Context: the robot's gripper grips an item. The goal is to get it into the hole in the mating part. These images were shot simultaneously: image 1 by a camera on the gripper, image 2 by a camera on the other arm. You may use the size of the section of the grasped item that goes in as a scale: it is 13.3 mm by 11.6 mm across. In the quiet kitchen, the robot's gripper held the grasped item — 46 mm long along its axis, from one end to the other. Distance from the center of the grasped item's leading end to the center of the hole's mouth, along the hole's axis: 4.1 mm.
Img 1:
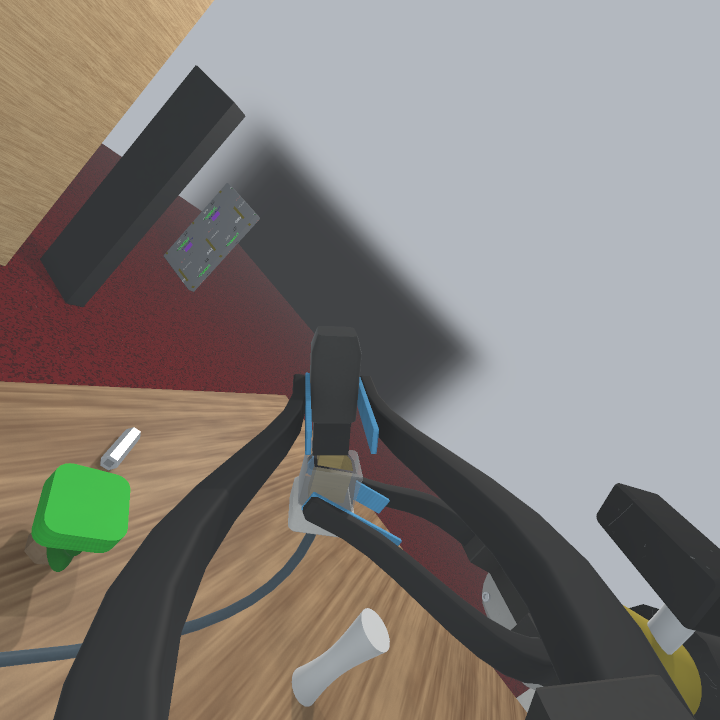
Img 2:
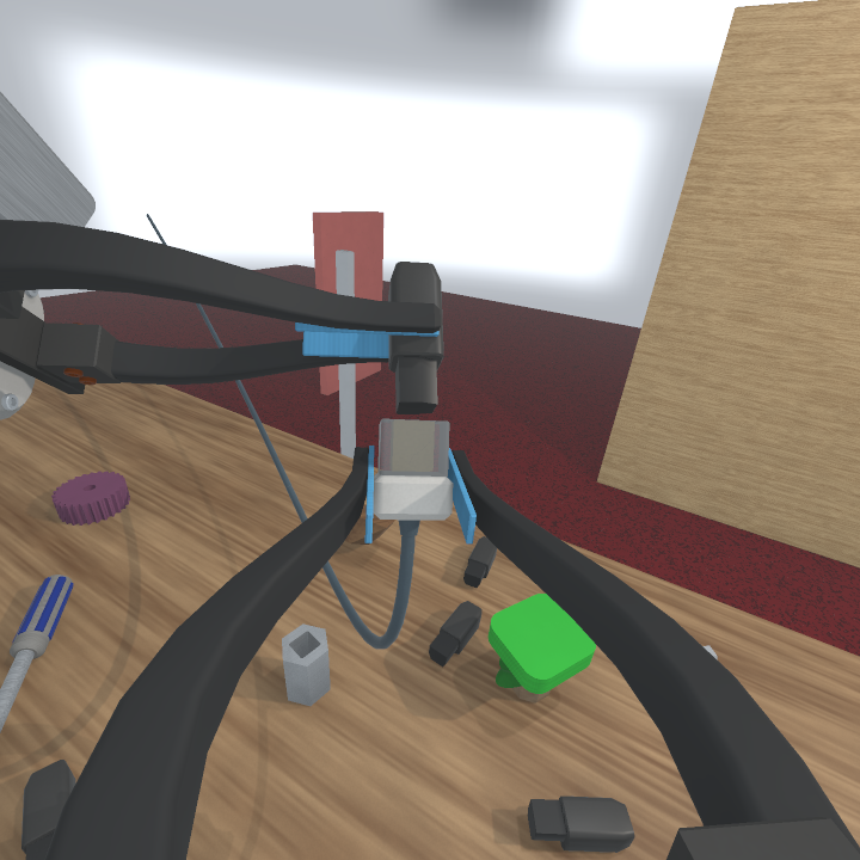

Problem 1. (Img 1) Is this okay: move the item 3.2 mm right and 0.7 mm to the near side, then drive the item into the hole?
No. Swing the item's rear end 11° right and 4° to the far side, pivoting on its leading end. Then make that move, and push it straight in.
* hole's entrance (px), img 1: (334, 459)
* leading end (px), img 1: (329, 447)
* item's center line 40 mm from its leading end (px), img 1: (335, 348)
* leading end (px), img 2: (416, 409)
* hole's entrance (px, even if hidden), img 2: (412, 421)
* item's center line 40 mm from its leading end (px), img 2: (413, 290)
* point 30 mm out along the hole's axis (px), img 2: (416, 322)
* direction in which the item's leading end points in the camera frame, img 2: [0.03, 0.97, -0.22]
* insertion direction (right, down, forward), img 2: [-0.03, 1.00, -0.03]
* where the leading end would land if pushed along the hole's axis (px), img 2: (416, 422)
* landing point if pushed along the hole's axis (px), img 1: (326, 456)
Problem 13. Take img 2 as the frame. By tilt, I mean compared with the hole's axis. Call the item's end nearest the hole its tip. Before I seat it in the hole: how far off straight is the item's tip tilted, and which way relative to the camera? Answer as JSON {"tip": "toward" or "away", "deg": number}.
{"tip": "toward", "deg": 11}
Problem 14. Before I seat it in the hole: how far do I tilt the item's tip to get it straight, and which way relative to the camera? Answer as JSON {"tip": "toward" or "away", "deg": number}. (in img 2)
{"tip": "away", "deg": 11}
